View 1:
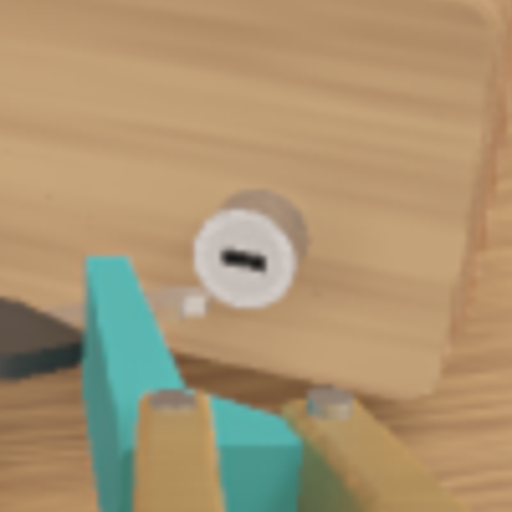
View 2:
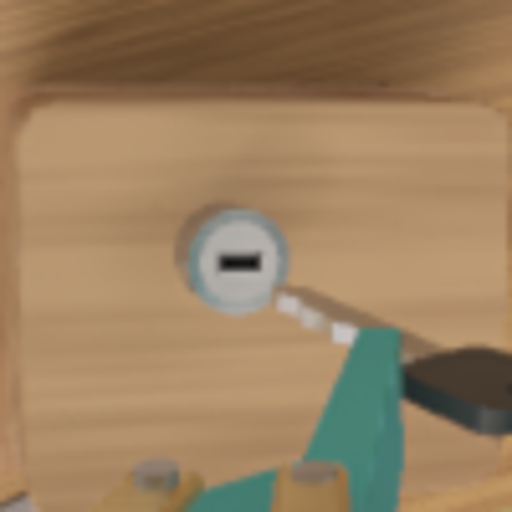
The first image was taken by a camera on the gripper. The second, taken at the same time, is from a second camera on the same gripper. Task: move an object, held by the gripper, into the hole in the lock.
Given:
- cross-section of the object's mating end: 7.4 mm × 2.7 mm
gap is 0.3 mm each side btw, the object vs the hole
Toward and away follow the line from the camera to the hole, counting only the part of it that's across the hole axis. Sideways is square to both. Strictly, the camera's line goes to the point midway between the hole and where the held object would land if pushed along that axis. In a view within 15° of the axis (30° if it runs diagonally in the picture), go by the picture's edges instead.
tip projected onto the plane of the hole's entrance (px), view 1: (242, 250)
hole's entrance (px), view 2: (239, 262)
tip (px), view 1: (206, 298)
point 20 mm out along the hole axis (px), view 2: (271, 282)
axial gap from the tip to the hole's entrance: 21.0 mm
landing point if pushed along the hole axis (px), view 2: (241, 271)
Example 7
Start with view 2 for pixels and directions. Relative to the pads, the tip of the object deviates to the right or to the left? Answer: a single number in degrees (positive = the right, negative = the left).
-48
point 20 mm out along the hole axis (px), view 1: (210, 306)
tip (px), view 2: (276, 293)
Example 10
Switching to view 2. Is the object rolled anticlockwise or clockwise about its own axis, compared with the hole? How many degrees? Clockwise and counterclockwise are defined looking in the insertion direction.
Unclear from this view: probably between 11° clockwise and 16° anticlockwise. I'd look again from closer, or from another side.
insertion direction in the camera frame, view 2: [-0.41, -0.16, 0.90]
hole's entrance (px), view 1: (243, 259)
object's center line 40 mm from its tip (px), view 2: (469, 381)
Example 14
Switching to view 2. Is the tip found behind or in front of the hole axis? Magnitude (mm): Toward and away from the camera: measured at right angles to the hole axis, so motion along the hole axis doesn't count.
behind, 1.2 mm
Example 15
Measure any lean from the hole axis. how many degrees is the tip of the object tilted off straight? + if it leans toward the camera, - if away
+26°
